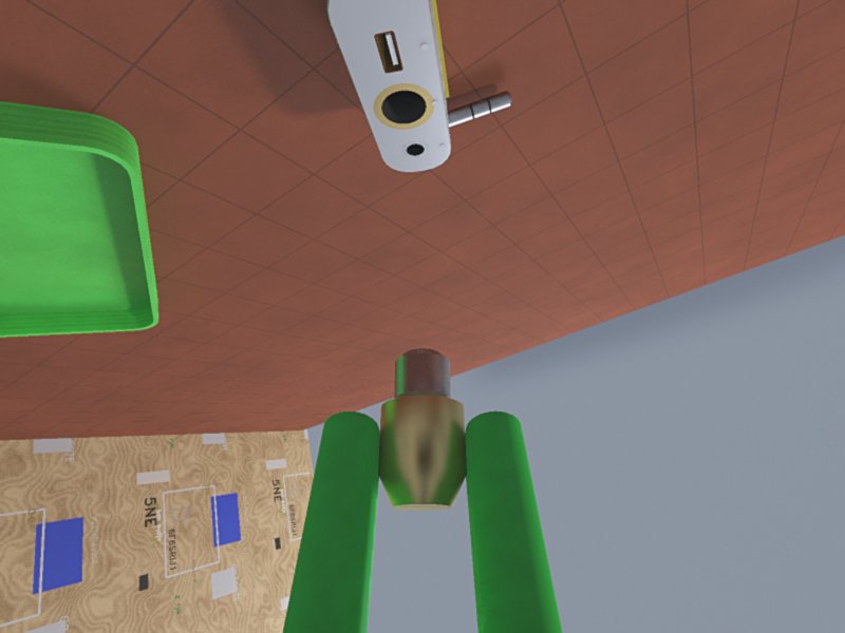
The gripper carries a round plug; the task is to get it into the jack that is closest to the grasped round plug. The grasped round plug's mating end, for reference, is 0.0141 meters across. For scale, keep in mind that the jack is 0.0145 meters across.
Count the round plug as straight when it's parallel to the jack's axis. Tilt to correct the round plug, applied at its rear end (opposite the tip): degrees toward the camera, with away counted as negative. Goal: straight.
-9°
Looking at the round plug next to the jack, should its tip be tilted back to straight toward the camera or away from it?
Its tip should be tilted back toward the camera.
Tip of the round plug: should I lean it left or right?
Left.
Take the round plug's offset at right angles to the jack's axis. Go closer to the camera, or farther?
Farther.
